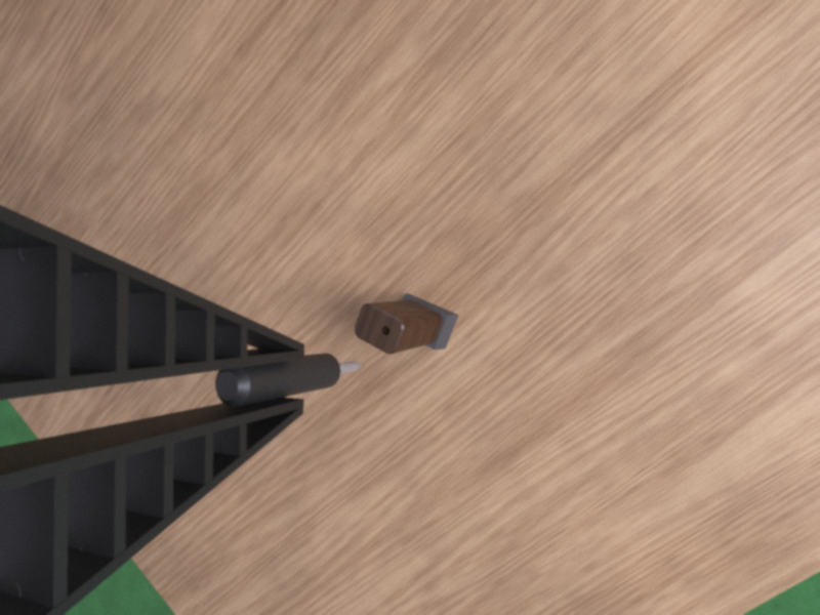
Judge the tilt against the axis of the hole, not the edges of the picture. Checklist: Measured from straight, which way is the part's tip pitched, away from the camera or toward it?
The tip is pitched 4.6° away from the camera.

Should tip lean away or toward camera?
toward

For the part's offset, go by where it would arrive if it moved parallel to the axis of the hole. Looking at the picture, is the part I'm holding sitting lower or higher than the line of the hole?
lower

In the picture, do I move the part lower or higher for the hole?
Move it higher in the picture.

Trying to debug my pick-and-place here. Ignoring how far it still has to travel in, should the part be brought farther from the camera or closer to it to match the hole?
Farther

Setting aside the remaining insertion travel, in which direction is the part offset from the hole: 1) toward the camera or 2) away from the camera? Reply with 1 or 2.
1

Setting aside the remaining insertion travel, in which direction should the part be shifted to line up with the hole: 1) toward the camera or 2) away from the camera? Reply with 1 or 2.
2

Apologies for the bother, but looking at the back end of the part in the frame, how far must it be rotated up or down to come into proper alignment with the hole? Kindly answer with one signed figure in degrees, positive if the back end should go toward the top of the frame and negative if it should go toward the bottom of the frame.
-3.2°
